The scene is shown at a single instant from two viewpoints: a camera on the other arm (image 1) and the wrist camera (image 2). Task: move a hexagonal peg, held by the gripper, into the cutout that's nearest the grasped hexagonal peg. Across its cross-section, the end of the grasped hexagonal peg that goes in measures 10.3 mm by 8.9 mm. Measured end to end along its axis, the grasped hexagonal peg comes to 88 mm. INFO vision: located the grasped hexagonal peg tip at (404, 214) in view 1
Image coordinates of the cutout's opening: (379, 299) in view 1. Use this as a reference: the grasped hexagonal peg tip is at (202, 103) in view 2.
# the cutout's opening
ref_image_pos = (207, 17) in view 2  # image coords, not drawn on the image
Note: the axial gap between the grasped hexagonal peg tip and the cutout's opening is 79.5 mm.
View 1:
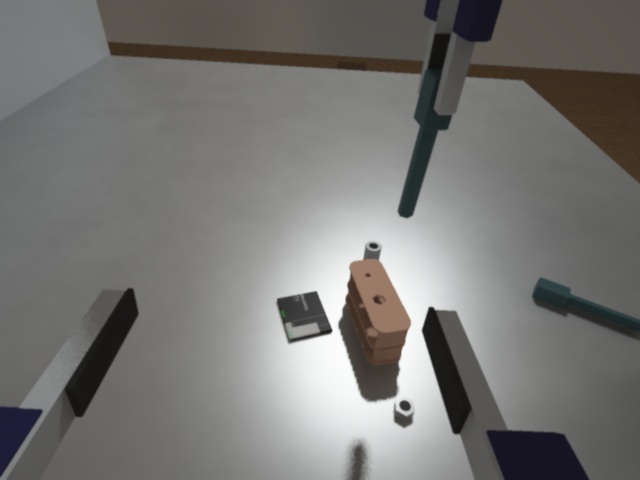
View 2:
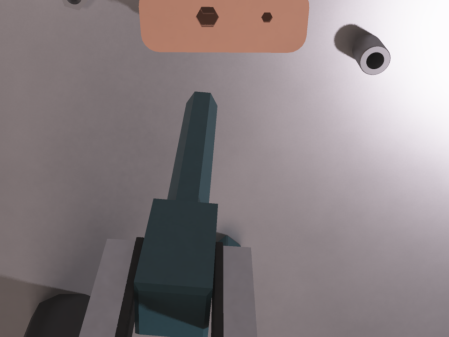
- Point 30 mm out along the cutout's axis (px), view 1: (385, 271)
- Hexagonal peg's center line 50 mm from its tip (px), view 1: (424, 143)
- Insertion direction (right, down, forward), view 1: [-0.05, 0.77, 0.64]
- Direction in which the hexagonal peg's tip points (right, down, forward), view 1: [-0.08, 0.75, 0.66]
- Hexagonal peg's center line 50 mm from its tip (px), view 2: (188, 195)
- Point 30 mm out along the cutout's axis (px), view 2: (205, 38)
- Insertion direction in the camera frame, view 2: [0.00, -0.54, 0.84]
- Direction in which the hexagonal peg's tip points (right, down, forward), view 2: [0.03, -0.56, 0.83]
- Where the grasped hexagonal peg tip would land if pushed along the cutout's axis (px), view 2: (207, 28)
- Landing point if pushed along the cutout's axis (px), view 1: (385, 298)

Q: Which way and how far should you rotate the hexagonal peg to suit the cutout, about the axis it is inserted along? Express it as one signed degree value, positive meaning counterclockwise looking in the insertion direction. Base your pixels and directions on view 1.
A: +4.4°

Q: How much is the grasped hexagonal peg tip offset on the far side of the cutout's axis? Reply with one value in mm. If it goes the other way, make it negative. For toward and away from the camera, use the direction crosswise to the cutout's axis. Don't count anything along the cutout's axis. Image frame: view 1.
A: 2.7

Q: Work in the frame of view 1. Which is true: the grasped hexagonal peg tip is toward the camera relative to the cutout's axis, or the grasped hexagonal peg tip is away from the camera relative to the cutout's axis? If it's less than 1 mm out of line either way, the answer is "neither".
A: Away

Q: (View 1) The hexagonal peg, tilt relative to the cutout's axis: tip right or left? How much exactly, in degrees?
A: Left, 2.3°

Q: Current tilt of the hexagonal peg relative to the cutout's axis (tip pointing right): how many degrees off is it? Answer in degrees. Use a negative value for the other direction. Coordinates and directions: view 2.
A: 1.7

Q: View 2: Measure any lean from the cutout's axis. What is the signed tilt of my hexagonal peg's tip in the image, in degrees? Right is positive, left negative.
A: 1.7°

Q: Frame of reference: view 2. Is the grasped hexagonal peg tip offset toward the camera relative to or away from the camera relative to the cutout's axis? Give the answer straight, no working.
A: Away

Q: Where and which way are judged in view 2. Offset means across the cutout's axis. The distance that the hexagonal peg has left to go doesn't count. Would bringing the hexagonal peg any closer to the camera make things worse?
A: No
